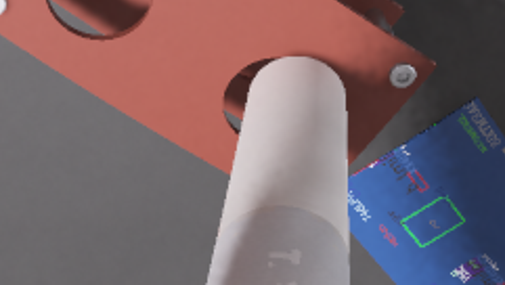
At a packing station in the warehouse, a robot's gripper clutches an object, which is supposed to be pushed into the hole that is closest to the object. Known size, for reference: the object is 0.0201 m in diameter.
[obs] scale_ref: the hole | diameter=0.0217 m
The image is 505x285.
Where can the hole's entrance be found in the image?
(274, 102)
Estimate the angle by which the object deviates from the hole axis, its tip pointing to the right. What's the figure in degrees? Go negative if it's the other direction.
+8
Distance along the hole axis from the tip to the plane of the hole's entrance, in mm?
2 mm
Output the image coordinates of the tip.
(297, 98)
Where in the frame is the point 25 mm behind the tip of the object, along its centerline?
(291, 155)
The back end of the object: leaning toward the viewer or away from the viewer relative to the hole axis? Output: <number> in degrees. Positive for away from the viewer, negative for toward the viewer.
-6
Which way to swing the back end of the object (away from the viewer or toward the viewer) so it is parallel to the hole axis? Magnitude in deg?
6° away
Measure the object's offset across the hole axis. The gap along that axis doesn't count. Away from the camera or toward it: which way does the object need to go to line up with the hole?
away
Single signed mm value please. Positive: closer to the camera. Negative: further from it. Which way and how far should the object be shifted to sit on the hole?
-1
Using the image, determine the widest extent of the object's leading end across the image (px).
87
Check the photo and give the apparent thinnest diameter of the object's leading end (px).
77
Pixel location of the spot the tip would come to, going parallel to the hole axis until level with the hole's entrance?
(296, 94)
